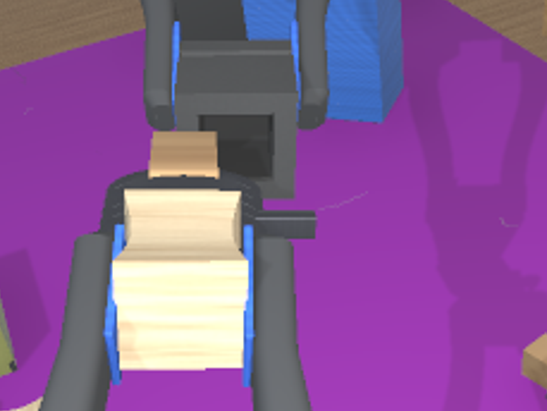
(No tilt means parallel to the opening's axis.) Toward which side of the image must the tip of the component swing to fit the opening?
Right
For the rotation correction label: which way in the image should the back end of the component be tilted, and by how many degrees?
Left, 2°
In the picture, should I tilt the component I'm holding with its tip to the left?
No
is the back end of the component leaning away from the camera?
no
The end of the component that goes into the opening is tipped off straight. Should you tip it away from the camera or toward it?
toward
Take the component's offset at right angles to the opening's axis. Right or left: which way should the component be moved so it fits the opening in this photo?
right
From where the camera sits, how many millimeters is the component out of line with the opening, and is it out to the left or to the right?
9 mm, to the left
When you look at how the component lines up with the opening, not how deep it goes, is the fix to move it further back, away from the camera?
No
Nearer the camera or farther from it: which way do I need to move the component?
Nearer the camera.
